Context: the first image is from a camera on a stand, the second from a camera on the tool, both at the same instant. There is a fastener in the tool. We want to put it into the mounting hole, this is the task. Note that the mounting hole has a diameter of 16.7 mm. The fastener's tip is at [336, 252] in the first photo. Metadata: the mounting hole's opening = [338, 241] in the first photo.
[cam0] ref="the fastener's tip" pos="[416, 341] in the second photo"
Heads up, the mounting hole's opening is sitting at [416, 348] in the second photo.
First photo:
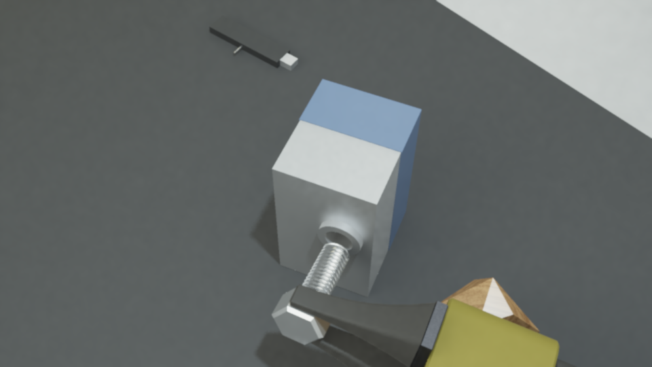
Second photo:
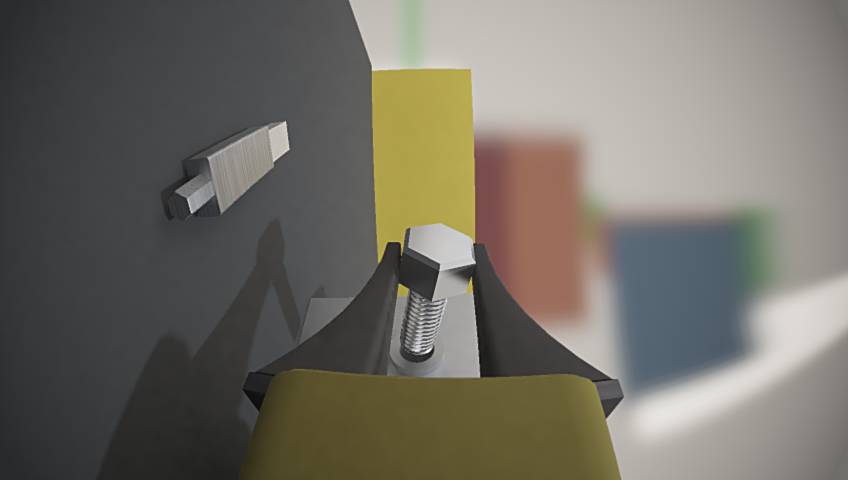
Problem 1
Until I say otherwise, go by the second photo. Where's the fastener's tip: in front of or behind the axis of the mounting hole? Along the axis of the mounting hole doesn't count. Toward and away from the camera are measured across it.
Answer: in front

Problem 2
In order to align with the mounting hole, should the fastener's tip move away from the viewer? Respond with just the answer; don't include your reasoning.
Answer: yes

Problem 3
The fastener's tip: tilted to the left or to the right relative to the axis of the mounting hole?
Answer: left

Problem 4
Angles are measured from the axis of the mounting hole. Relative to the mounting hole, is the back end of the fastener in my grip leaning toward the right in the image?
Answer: Yes
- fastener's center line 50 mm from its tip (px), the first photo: [300, 320]
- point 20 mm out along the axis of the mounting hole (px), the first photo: [324, 269]
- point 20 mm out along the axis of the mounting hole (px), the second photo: [415, 320]
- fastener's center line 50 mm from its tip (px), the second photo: [437, 253]
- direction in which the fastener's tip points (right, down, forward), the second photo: [-0.16, 0.82, 0.55]
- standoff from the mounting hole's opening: 7.3 mm
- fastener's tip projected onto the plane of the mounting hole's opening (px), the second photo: [417, 351]
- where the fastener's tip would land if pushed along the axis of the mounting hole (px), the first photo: [341, 242]

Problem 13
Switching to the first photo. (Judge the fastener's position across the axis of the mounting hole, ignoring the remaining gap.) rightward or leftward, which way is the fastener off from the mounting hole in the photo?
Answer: rightward

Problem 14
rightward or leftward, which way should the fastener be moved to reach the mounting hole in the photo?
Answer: leftward
